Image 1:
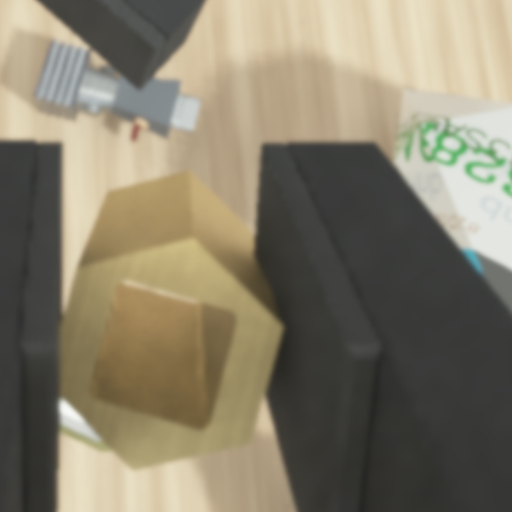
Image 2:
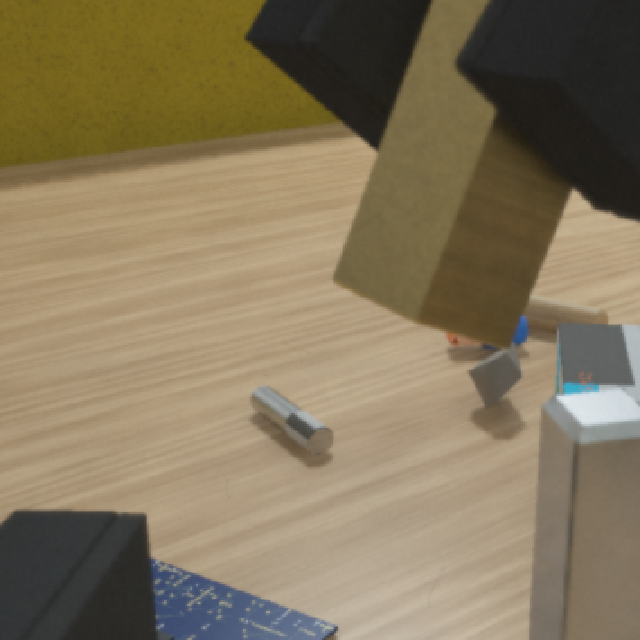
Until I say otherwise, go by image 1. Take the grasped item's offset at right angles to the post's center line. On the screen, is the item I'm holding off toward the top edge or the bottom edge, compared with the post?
top
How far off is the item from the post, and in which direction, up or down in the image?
14.1 mm up
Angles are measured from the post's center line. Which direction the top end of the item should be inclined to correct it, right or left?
It should be inclined to the right.
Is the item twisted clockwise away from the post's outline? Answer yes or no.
No
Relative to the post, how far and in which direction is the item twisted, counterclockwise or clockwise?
It's twisted 8° counterclockwise.
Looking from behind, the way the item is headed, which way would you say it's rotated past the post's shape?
Counterclockwise.
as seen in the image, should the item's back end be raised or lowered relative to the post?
it should be raised.
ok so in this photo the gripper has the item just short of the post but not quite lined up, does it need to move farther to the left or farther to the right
farther to the left
